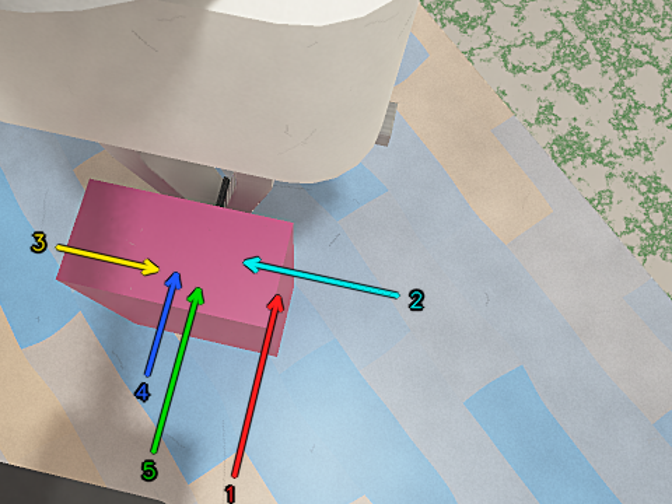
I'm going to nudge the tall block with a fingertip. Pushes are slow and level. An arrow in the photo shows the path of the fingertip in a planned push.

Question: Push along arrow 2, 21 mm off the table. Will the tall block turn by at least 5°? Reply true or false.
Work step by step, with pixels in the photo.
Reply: The push goes from (396, 295) to (246, 262).
In the photo, it goes mostly left.
The center of mass is at (199, 283). Projected to the push's height, it's at (207, 293).
The push's line passes above the center of mass.
Pushing left, above the center of mass, turns it counterclockwise.
Answer: true
